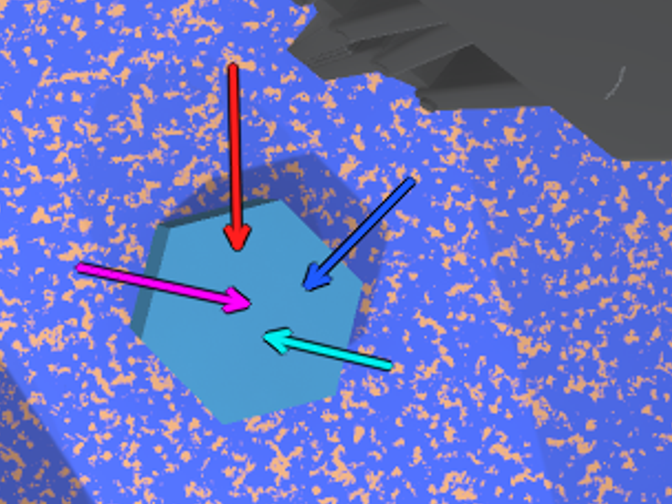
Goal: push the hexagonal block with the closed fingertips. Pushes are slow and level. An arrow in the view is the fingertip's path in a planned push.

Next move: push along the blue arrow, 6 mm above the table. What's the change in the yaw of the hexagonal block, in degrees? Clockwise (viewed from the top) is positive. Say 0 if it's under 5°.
6
